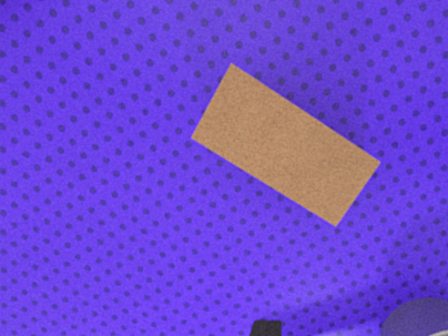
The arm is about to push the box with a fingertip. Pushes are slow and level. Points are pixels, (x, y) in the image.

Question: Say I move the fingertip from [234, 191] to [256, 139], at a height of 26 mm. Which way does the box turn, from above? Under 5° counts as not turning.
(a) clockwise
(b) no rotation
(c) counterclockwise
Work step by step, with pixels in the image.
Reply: In the image, it goes mostly up.
The center of mass is at [287, 148].
The push's line passes left of the center of mass.
Pushing up, left of the center of mass, turns it clockwise.
Answer: a
